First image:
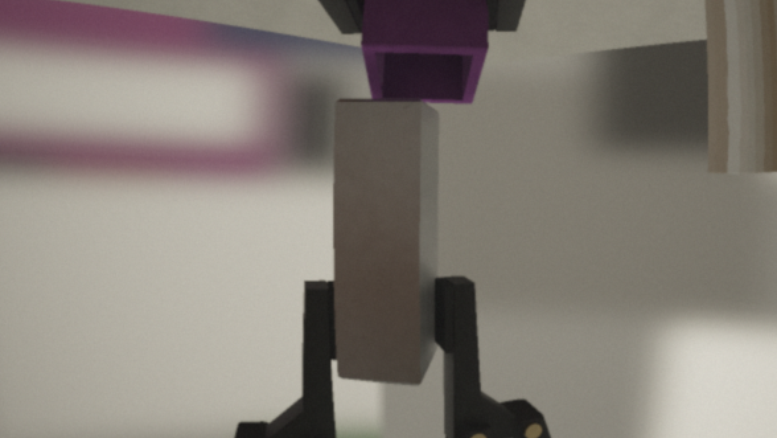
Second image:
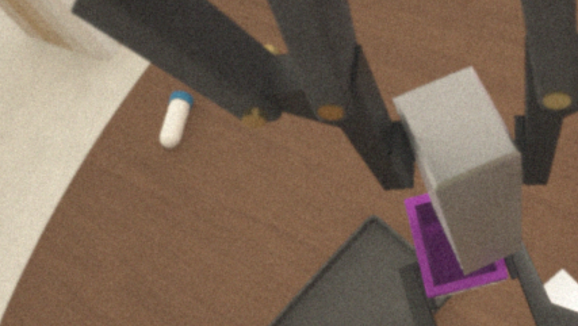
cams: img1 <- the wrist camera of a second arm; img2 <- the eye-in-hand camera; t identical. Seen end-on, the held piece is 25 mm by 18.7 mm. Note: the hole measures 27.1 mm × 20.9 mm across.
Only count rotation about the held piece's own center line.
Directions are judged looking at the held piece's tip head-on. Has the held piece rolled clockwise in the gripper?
yes
